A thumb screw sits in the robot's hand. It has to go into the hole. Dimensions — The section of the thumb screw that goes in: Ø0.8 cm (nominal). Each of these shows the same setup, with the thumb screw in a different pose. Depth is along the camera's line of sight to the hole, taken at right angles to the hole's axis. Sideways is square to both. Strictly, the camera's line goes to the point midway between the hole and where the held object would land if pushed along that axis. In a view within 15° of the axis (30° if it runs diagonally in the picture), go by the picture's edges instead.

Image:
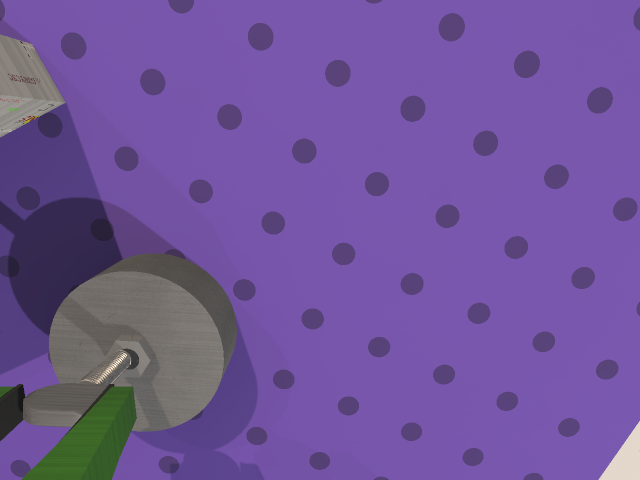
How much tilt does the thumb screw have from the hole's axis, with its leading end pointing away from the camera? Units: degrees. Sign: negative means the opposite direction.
7
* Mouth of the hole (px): (127, 359)
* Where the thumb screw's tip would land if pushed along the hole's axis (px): (121, 358)

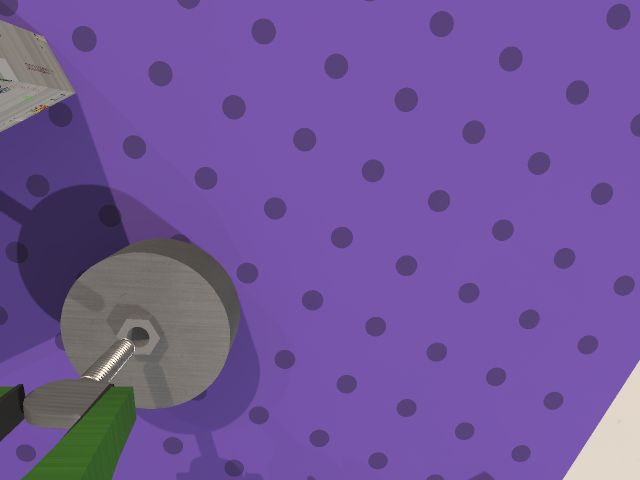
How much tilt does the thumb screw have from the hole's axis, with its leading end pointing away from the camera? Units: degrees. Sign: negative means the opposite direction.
-2
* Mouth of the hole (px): (138, 337)
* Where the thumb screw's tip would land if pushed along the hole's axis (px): (134, 337)

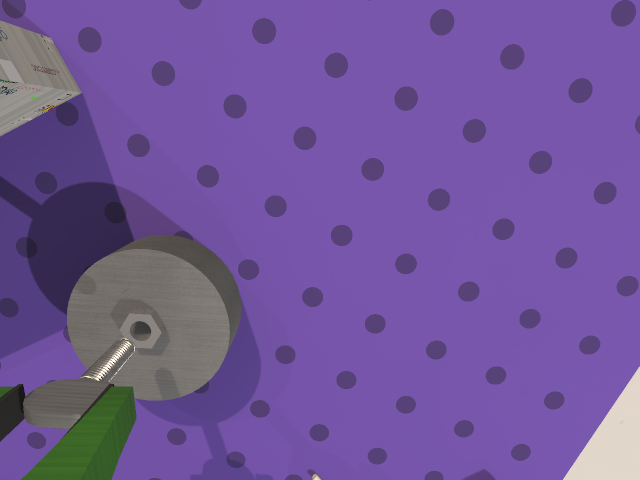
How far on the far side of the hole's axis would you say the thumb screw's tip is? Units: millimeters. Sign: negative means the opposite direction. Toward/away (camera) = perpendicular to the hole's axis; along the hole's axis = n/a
0.0
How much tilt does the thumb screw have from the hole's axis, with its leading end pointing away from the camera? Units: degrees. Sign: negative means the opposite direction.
0
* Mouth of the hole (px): (140, 331)
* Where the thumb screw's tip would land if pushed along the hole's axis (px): (140, 331)

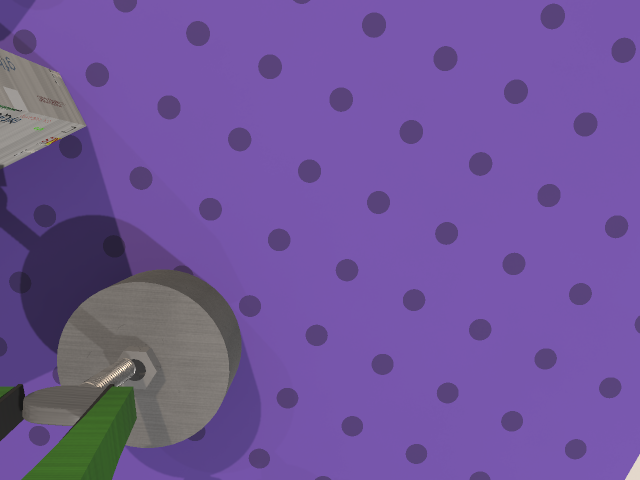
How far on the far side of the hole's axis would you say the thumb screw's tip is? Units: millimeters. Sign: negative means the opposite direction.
0.5
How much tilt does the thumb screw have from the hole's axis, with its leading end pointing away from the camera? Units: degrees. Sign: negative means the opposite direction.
4
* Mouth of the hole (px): (134, 370)
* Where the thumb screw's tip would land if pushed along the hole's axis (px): (128, 365)
